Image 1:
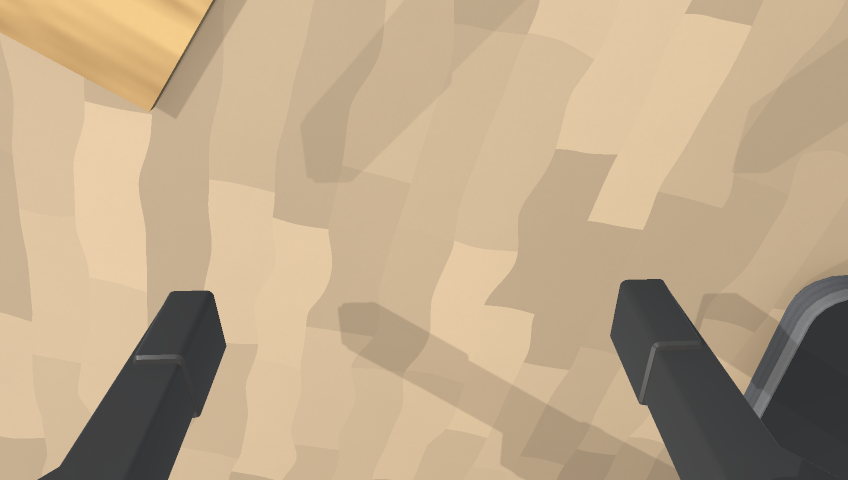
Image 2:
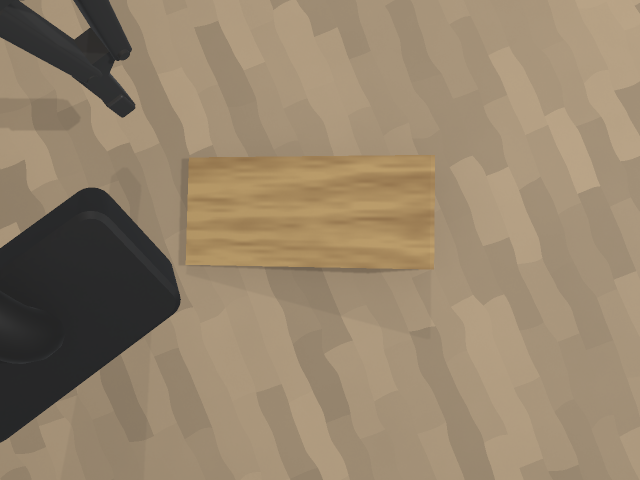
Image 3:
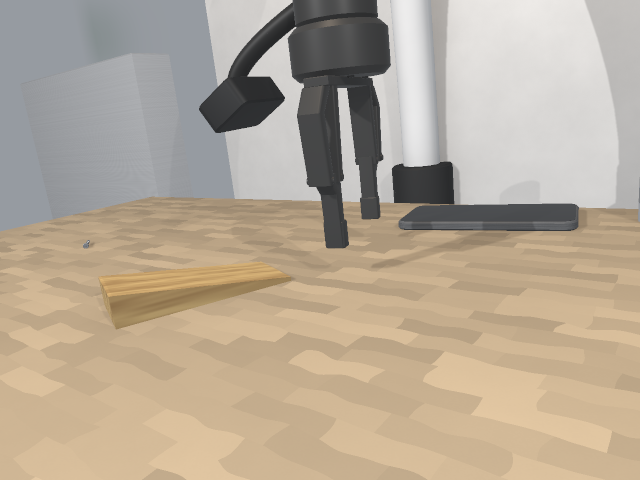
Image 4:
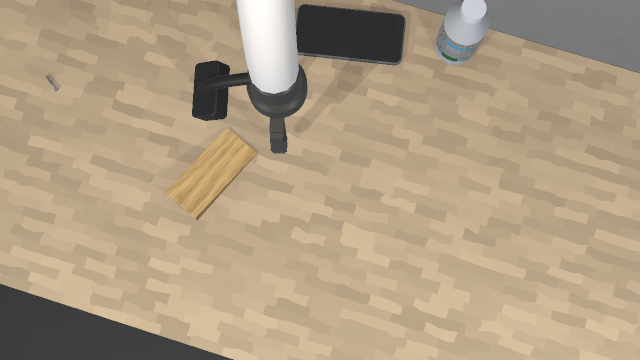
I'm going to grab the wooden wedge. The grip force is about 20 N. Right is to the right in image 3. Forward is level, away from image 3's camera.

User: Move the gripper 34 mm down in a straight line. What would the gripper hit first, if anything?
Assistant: The table
